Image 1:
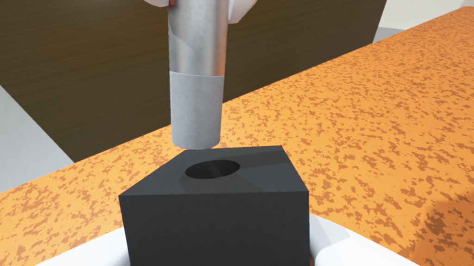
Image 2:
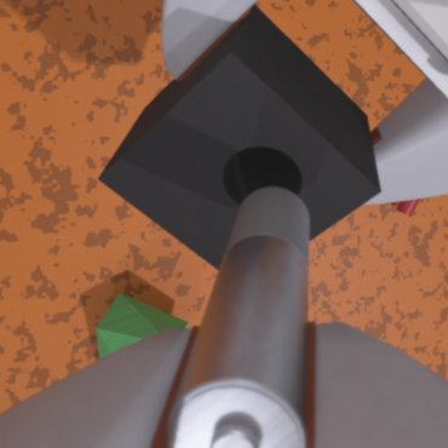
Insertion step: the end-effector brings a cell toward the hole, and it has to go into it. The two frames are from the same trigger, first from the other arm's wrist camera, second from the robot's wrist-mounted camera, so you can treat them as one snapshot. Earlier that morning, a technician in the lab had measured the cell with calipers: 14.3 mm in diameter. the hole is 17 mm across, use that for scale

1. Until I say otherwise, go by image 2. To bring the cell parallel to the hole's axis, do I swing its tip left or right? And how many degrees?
left, 2°
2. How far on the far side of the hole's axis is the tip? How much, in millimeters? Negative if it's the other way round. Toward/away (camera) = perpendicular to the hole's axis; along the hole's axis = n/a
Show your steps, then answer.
Image 2: tip at [273, 220], hole at [262, 180]
Image 1: tip at [196, 140], hole at [212, 168]
Let g be the gap along the axis, d the offset away from image 2's camera, and s the offset to the right in image 2
s ≈ 3.4 mm
In image 2 it looks 7.3 mm out along the axis: 0.6 g + 0.8 d - 0.02 s = 7.3
In image 1 it looks 8.8 mm out along the axis: 0.95 g + 0.29 d - 0.13 s = 8.8
Solving: g = 9.0 mm, d = 2.5 mm
=> 2.5
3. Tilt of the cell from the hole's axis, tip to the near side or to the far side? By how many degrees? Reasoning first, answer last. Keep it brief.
If it were straight, the cell would be seen about 41° from end-on
It's seen about 26° from end-on
Its tail end leans 41 - 26 = 15° to the near side, so its tip points to the far side
=> far side, 15°
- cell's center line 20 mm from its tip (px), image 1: [197, 72]
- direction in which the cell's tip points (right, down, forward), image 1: [-0.09, 0.93, 0.34]
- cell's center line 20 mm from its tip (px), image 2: [263, 276]
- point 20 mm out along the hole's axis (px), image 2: [251, 248]
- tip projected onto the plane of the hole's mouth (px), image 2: [276, 192]
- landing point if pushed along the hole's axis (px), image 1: [199, 168]
